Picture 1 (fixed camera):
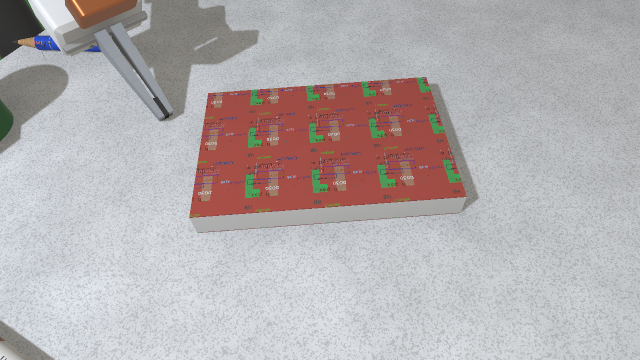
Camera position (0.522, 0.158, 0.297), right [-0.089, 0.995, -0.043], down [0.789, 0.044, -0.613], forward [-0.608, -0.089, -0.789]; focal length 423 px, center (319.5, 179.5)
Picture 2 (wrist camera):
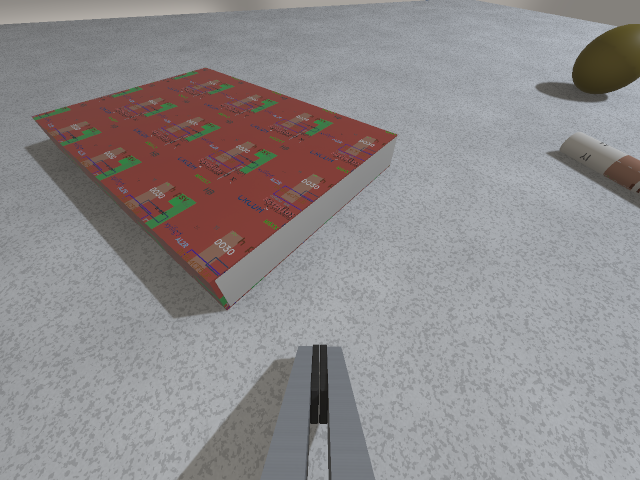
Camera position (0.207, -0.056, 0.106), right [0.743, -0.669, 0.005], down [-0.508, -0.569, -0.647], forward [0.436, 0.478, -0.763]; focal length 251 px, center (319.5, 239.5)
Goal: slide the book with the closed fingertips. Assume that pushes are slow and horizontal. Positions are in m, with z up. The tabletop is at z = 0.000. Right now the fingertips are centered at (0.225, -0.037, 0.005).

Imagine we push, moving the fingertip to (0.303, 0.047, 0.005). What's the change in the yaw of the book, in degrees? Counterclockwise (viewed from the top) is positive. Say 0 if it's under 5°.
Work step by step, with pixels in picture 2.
The push goes from (319, 358) to (321, 176).
In picture 2, it goes mostly up.
The center of mass is at (212, 141). Projected to the push's height, it's at (215, 149).
The push's line passes right of the center of mass.
Pushing up, right of the center of mass, turns it counterclockwise.
Answer: 16
